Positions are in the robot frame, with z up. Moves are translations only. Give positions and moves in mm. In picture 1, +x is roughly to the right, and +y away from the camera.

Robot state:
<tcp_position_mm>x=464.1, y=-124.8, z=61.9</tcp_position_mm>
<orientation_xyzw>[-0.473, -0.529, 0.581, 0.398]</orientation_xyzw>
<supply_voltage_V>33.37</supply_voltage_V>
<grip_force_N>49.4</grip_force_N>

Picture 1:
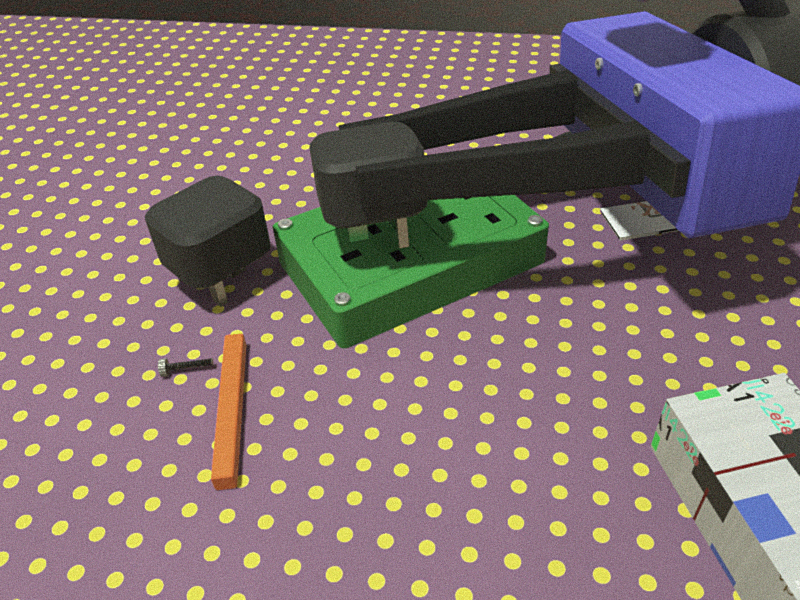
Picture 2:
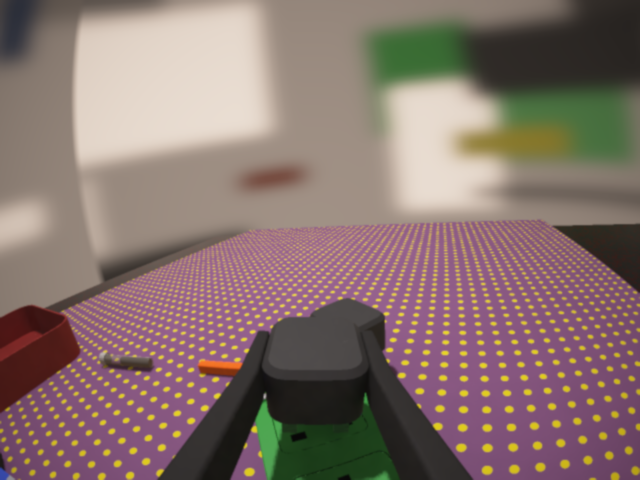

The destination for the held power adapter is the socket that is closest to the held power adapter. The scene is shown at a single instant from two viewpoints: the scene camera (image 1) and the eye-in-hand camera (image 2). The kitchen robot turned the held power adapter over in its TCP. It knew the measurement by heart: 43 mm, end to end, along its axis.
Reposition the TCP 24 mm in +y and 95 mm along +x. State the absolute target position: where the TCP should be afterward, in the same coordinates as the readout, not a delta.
x=559.1, y=-100.8, z=61.9

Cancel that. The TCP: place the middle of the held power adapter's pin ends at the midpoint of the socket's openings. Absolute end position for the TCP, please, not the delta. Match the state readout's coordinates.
x=459.7, y=-126.4, z=55.7

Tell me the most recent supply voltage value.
33.37 V
